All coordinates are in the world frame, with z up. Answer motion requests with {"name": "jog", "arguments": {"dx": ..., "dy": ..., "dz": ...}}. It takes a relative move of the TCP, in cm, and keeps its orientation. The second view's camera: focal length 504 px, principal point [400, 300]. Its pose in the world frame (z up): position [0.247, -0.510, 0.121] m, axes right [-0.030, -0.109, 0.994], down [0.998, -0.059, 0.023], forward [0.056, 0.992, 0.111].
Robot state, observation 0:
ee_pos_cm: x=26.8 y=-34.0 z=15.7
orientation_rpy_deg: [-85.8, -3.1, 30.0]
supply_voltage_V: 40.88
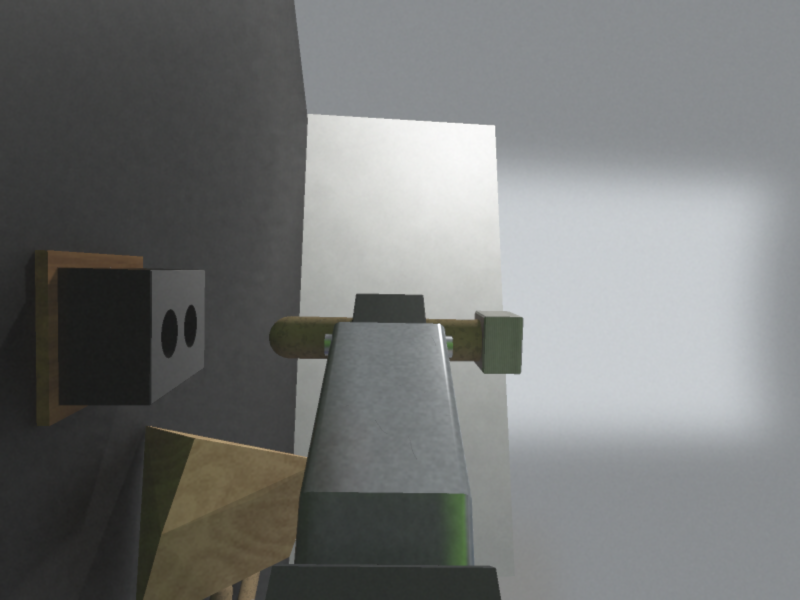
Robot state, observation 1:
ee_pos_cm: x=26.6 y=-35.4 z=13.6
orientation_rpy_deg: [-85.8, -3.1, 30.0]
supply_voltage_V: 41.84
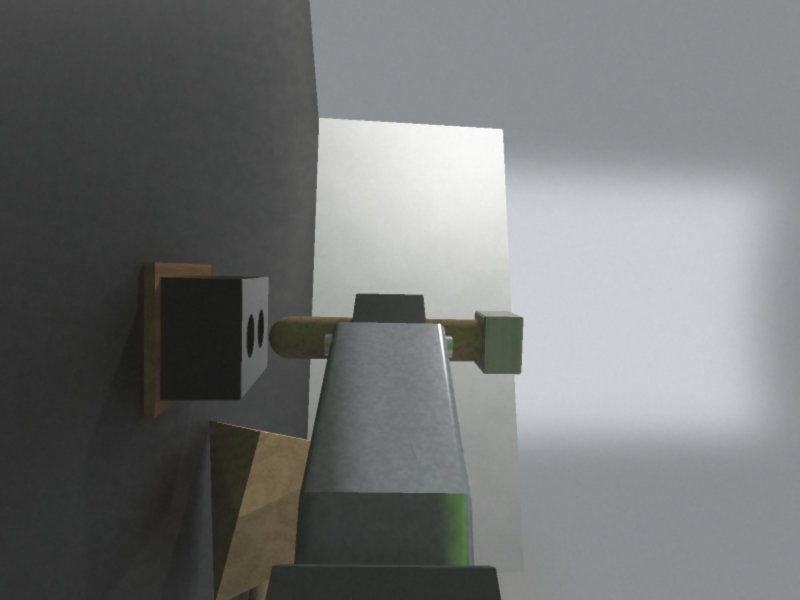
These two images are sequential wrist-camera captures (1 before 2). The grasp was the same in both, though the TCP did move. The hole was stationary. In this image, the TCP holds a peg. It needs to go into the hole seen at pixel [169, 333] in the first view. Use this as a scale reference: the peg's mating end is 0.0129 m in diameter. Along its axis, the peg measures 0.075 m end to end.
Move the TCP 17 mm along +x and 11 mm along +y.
{"name": "jog", "arguments": {"dx": 1.7, "dy": 1.1, "dz": 0.0}}
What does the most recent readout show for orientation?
[-85.8, -3.1, 30.0]
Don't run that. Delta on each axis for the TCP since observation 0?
x=-0.2 y=-1.4 z=-2.1
